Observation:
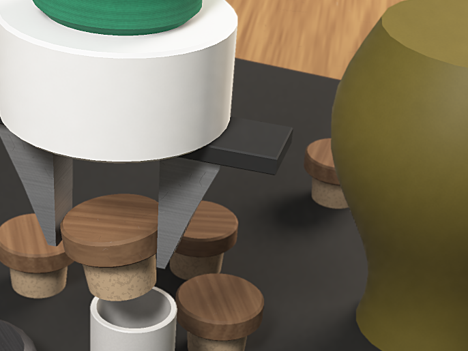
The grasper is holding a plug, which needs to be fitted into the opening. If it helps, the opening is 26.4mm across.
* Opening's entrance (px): [133, 306]
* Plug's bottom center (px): [122, 282]
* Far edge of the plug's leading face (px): [123, 265]
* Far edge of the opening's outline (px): [134, 285]
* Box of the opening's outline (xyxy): [96, 285, 171, 328]
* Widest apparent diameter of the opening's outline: 75 px
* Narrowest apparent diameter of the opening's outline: 43 px
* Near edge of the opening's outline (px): [133, 328]
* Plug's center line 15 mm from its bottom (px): [117, 245]
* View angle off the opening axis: 54.9°
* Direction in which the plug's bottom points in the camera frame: [0.07, 0.86, 0.50]
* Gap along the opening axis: 1.1 cm
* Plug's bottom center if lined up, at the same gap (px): [134, 281]
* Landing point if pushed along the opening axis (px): [122, 307]

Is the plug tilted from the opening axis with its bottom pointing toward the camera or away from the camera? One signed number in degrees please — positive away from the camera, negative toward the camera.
-2.4
